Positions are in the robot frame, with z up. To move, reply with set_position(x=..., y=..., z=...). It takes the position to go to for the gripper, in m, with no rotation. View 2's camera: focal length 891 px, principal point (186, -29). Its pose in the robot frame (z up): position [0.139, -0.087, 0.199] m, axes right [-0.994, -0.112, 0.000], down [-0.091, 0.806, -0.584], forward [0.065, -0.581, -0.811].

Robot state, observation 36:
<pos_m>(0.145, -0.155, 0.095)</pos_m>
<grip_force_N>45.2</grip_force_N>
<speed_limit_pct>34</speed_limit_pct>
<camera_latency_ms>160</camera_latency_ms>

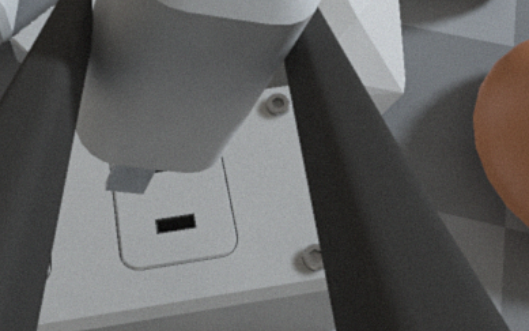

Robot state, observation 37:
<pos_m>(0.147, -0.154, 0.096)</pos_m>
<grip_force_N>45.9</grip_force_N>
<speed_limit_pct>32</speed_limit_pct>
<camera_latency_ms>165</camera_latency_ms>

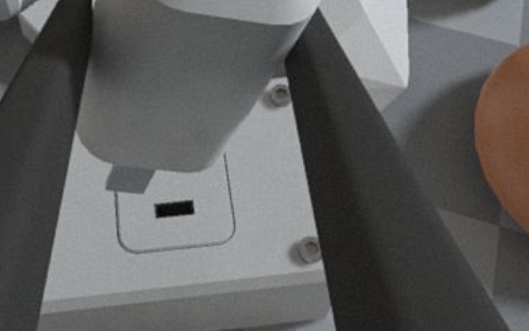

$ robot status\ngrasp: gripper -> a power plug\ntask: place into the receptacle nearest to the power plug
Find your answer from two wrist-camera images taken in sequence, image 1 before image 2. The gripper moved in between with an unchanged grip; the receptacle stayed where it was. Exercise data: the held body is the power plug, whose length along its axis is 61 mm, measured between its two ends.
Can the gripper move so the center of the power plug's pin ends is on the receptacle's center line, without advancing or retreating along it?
set_position(x=0.141, y=-0.163, z=0.096)
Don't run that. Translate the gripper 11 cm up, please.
set_position(x=0.147, y=-0.154, z=0.206)
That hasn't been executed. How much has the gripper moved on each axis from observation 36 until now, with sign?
(0.002, 0.001, 0.001)
